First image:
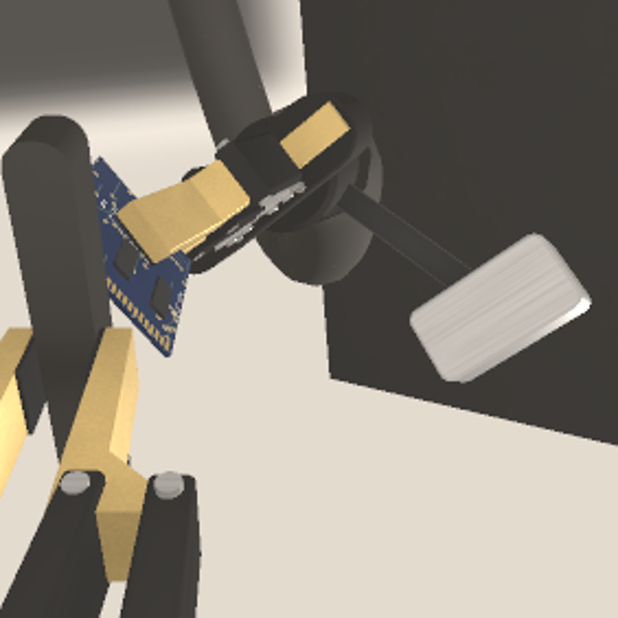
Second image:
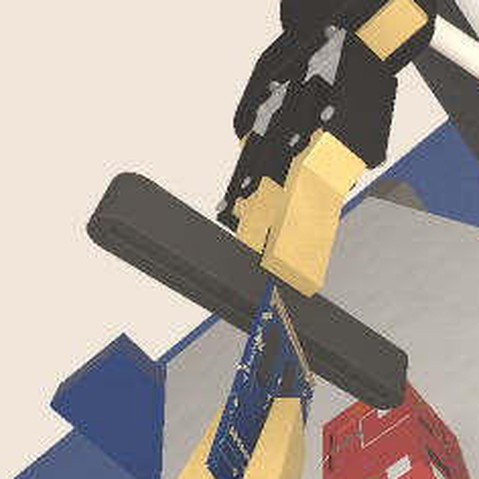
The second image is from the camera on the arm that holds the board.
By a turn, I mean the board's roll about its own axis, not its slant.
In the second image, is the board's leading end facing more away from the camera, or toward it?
away
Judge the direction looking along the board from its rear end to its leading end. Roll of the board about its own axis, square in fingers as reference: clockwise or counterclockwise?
counterclockwise
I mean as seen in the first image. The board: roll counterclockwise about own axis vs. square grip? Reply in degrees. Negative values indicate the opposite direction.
-6
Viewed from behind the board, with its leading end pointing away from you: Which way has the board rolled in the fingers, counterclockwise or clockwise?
counterclockwise
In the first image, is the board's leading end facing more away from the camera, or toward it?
toward
